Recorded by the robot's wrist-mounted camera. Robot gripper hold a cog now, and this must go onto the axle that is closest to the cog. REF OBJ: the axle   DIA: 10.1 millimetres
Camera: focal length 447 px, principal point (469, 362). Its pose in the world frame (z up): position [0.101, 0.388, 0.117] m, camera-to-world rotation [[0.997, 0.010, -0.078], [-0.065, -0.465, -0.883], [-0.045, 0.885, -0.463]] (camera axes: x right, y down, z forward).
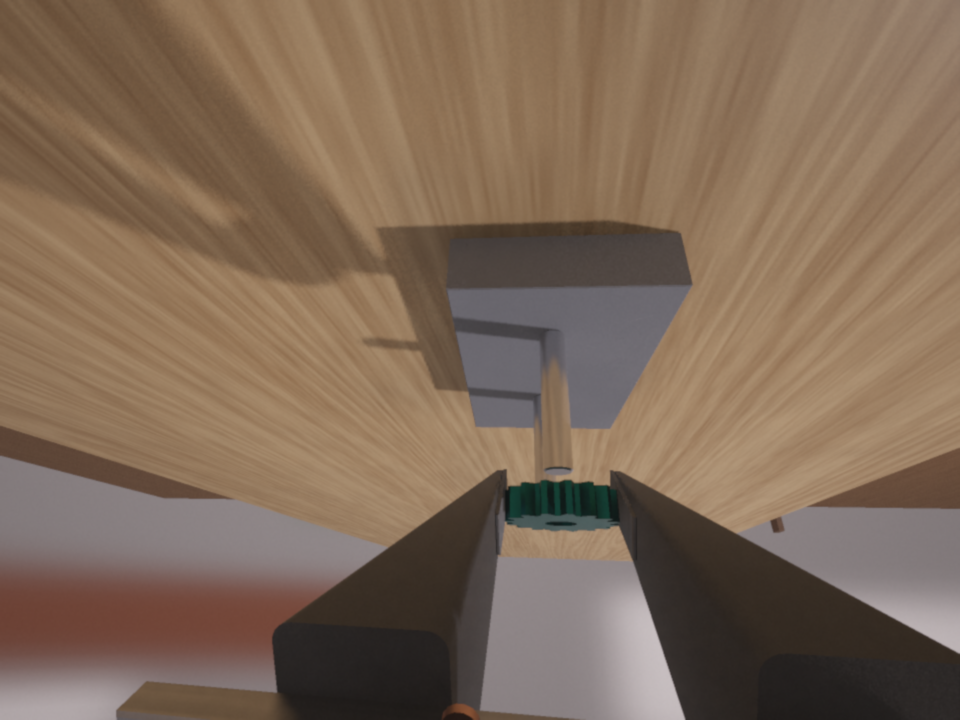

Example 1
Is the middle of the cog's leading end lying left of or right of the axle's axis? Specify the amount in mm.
0.0 mm
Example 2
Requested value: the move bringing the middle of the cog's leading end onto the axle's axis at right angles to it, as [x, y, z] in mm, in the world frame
[0.0, -0.1, 0.0]
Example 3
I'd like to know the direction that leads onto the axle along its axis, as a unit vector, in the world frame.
[0.00, 0.00, -1.00]
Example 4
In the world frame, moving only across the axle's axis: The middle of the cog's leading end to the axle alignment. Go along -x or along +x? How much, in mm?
0.0 mm
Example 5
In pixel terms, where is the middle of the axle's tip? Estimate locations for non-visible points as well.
(558, 472)
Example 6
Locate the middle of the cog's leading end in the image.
(559, 492)
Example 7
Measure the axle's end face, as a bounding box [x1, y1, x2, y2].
[545, 468, 571, 475]
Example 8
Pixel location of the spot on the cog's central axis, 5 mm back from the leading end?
(560, 508)
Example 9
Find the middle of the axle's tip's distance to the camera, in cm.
16.0 cm
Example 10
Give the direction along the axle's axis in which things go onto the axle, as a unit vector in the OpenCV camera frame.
[0.05, -0.89, 0.46]
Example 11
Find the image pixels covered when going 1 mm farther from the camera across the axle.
0.7
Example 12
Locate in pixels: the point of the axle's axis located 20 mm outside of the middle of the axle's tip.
(561, 534)
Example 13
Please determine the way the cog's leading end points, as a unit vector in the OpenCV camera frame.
[0.05, -0.88, 0.46]
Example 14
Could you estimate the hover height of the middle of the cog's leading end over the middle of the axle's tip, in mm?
6.8 mm
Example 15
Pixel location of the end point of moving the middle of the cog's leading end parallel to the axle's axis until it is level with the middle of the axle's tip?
(558, 472)
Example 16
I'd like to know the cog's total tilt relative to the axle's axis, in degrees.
0°
